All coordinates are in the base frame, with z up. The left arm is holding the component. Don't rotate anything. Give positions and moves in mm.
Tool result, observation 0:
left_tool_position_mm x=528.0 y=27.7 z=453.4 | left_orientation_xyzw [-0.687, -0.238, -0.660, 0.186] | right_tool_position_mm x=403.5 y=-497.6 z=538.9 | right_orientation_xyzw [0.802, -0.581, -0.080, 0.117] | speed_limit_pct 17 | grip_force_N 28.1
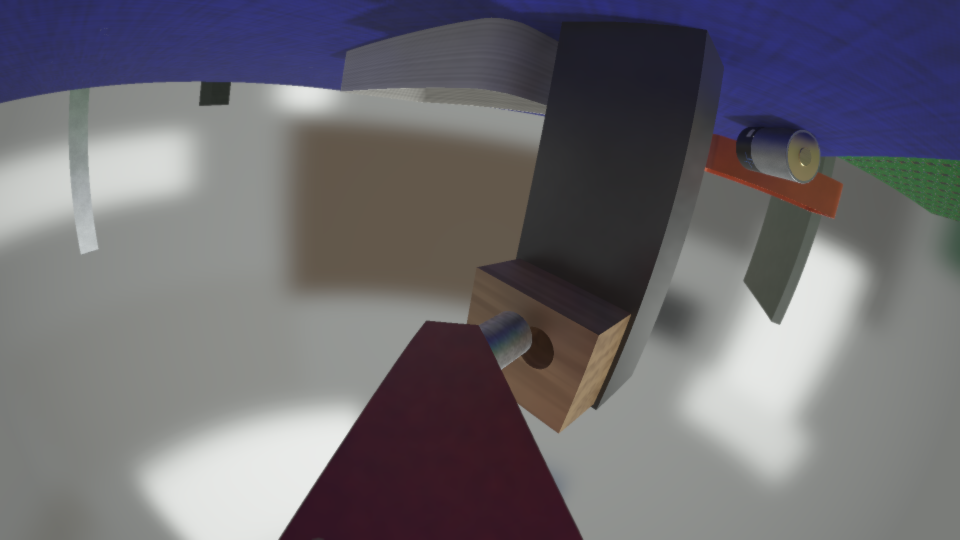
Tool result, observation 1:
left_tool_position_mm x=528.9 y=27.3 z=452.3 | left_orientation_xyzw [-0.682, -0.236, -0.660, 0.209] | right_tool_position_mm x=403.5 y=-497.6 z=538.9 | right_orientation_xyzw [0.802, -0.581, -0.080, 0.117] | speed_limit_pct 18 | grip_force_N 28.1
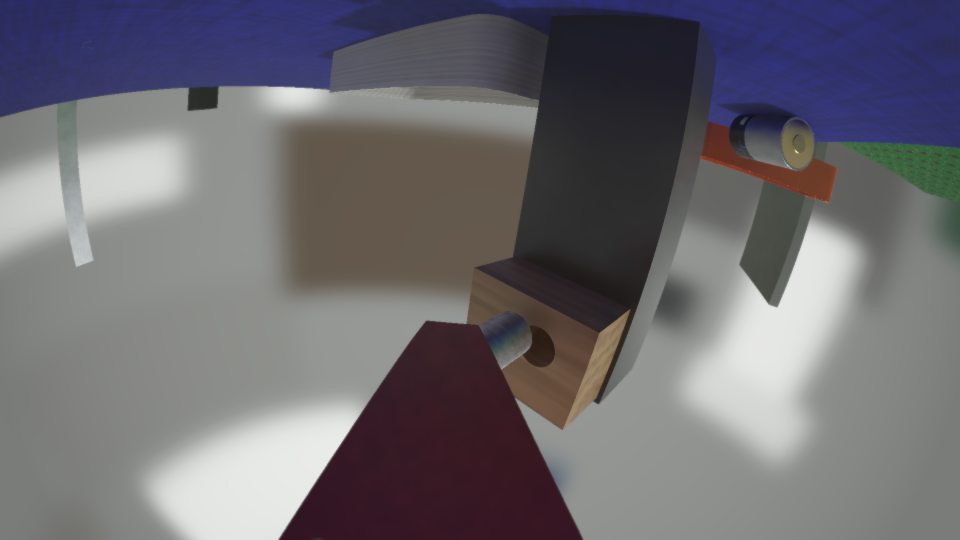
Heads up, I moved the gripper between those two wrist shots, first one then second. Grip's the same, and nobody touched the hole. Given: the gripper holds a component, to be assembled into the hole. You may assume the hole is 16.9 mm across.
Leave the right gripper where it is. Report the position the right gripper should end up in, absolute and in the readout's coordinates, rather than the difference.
x=403.5 y=-497.6 z=538.9
